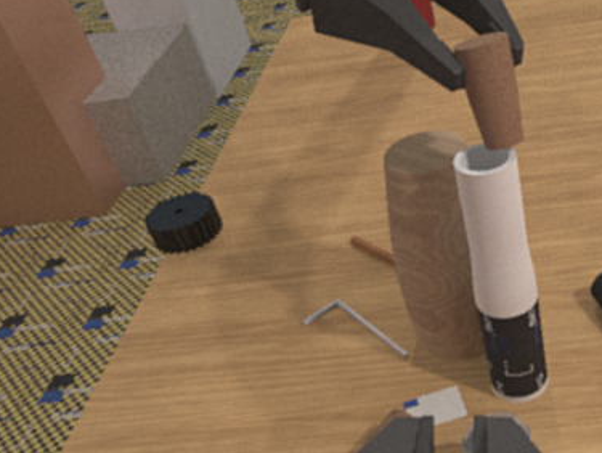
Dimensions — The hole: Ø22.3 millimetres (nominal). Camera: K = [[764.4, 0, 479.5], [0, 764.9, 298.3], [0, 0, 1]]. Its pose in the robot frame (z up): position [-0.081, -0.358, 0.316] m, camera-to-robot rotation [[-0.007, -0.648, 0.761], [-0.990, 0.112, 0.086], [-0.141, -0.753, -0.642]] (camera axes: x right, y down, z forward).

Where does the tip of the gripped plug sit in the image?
(504, 142)
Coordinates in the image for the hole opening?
(484, 157)
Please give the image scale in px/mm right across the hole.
2.3
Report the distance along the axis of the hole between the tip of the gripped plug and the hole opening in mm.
4 mm
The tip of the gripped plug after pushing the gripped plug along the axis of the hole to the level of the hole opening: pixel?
(505, 149)
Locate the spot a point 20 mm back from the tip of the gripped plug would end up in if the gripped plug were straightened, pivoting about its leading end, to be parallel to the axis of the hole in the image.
(498, 101)
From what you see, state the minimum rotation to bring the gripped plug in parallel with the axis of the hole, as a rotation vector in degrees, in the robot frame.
[6, -11, 0]
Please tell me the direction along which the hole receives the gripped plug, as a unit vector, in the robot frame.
[0.00, 0.00, -1.00]
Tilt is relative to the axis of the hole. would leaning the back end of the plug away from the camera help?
no
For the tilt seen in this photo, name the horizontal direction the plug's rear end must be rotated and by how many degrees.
Right, 5°
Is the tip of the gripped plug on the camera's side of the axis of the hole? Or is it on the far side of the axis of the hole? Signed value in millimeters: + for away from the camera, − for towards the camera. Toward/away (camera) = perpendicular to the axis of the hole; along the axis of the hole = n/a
5
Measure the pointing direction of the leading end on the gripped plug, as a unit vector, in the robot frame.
[-0.20, -0.10, -0.97]
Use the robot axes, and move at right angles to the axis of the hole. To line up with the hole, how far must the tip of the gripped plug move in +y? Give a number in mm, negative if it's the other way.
9
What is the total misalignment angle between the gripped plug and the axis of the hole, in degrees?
13
